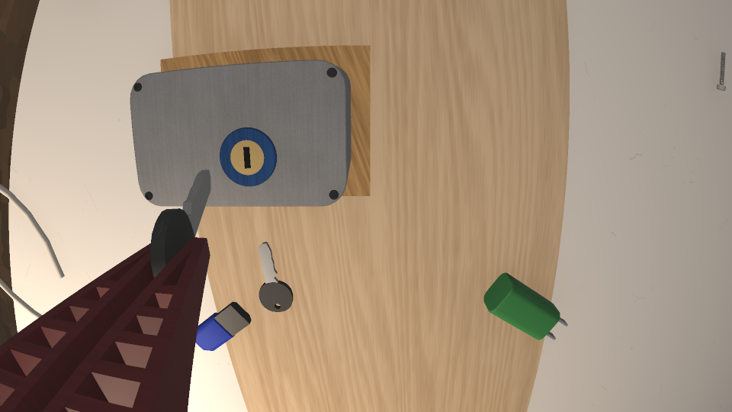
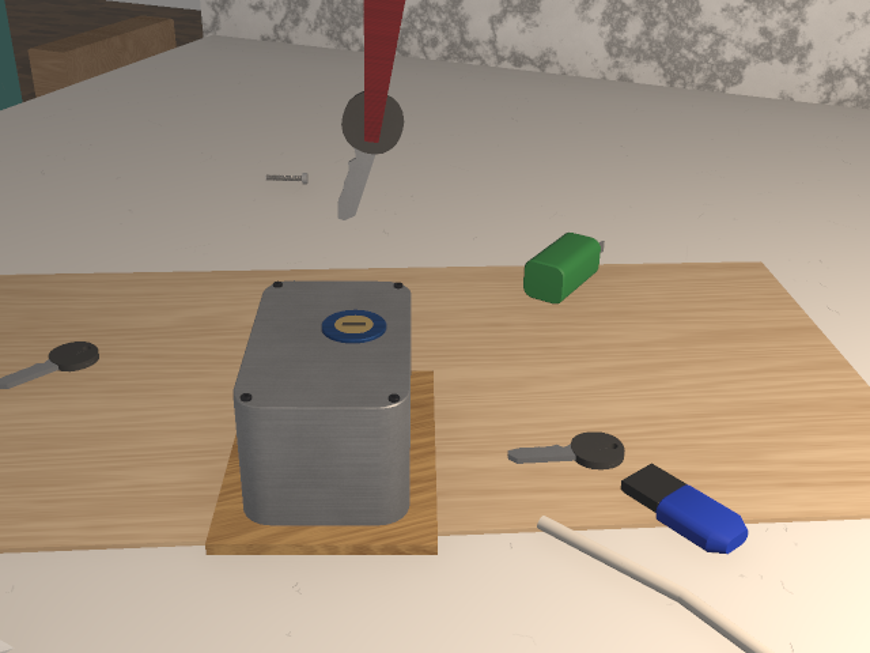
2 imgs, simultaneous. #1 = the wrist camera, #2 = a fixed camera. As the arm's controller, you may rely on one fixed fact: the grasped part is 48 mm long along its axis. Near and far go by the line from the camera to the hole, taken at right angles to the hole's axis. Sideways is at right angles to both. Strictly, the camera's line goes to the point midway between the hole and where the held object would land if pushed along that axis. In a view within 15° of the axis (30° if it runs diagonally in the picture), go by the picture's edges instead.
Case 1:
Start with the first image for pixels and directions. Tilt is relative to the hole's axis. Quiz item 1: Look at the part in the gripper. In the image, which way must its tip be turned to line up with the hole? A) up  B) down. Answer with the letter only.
B
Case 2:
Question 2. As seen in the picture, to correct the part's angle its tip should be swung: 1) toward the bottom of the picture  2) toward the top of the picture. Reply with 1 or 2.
1
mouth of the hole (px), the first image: [247, 157]
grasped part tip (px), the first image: [206, 173]
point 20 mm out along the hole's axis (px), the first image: [231, 168]
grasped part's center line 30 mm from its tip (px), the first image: [182, 235]
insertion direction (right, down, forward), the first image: [0.00, -0.31, 0.95]
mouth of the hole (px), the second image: [353, 324]
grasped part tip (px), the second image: [341, 218]
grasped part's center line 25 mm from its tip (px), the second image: [362, 154]
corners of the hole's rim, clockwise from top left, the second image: [342, 322], [365, 322], [365, 326], [341, 325]
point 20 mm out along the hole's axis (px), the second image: [352, 277]
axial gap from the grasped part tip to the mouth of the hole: 44 mm
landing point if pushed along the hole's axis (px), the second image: [344, 324]
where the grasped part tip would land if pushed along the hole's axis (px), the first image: [246, 149]
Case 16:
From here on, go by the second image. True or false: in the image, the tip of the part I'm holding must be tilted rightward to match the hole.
True
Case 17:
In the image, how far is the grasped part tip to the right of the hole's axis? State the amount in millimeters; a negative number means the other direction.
-4
